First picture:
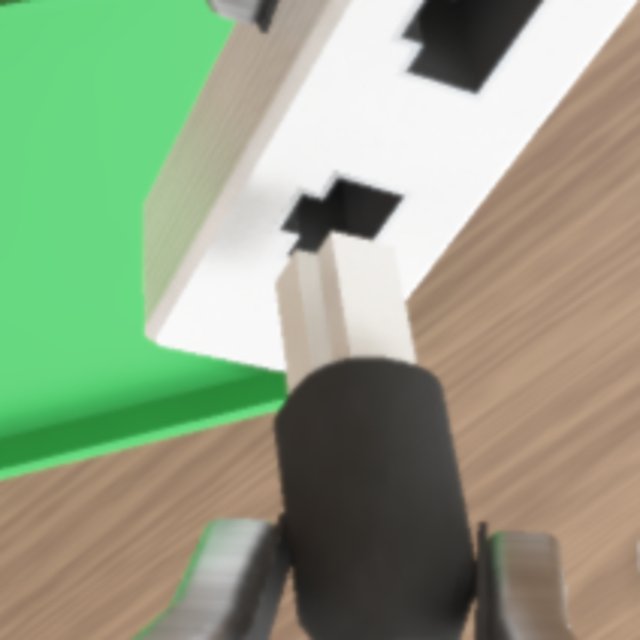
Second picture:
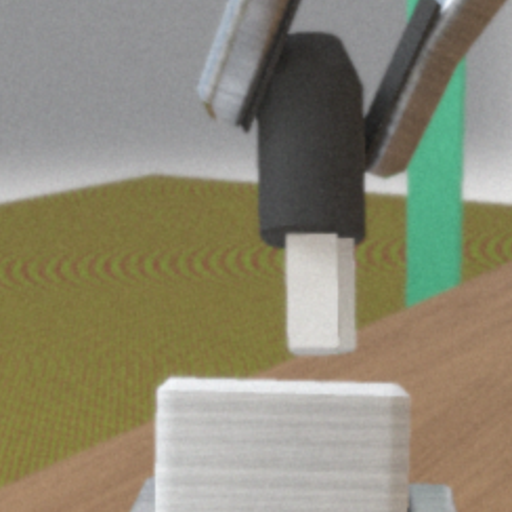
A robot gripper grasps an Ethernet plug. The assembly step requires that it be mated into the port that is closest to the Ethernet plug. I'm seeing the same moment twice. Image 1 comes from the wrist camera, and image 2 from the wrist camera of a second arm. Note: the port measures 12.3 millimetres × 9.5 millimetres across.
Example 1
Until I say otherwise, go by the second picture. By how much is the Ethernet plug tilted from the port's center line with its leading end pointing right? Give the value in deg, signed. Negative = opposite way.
3
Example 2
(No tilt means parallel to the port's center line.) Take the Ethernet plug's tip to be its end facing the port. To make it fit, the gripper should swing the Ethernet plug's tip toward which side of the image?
Left
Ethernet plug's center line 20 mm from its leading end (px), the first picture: (364, 451)
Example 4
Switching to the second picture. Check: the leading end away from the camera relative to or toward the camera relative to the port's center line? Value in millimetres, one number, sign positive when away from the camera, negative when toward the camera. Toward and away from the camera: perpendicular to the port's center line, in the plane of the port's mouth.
0
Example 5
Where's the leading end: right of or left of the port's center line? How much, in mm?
right, 1 mm
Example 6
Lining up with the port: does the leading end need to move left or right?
left
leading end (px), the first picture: (336, 275)
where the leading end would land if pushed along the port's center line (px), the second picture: (314, 400)
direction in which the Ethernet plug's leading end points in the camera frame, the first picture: [-0.15, -0.86, 0.48]
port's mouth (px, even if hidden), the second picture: (303, 400)
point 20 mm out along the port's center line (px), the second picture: (307, 252)
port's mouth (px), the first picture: (344, 226)
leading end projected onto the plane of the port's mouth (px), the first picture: (331, 221)
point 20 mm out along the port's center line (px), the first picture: (362, 394)
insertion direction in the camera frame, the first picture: [-0.11, -0.87, 0.49]
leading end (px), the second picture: (315, 351)
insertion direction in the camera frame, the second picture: [-0.03, 1.00, 0.04]
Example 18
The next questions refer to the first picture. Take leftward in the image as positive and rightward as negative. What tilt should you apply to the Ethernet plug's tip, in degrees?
-3°
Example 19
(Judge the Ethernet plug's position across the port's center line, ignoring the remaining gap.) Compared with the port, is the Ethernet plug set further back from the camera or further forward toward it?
Further forward
